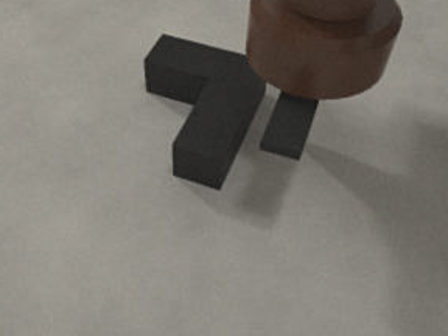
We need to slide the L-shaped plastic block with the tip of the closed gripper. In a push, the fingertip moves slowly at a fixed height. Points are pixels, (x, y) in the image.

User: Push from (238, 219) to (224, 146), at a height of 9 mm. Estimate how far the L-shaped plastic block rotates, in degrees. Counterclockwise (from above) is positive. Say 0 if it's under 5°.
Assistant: -11
